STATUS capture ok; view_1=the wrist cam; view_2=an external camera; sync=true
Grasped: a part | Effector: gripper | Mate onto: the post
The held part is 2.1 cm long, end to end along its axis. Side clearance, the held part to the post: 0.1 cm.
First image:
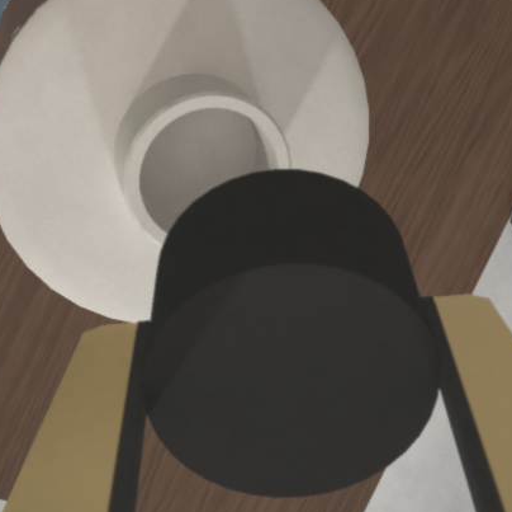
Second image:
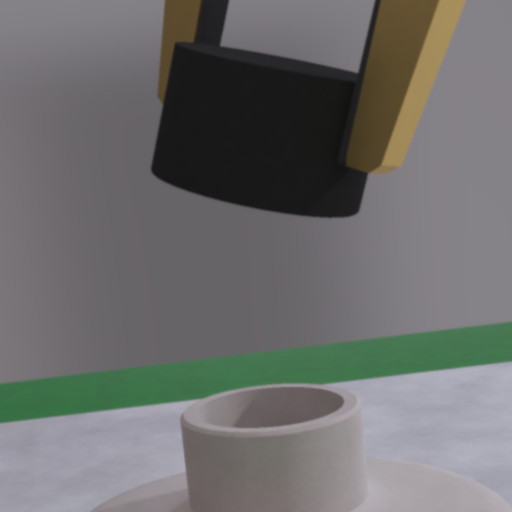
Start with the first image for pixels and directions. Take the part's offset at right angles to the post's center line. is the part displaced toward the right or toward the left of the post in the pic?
toward the right

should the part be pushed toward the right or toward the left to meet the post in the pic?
toward the left

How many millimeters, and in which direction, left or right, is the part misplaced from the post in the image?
3 mm, right

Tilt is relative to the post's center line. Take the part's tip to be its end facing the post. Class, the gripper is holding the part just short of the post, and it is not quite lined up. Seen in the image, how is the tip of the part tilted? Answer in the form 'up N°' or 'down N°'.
up 12°

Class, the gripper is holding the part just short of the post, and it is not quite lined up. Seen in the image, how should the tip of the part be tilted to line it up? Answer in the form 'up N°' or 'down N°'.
down 12°

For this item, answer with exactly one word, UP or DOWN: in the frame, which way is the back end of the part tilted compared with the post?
DOWN

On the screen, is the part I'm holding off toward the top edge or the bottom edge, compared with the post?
bottom

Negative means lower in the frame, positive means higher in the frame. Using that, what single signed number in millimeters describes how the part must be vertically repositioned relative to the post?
+3 mm

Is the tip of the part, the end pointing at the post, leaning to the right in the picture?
Yes
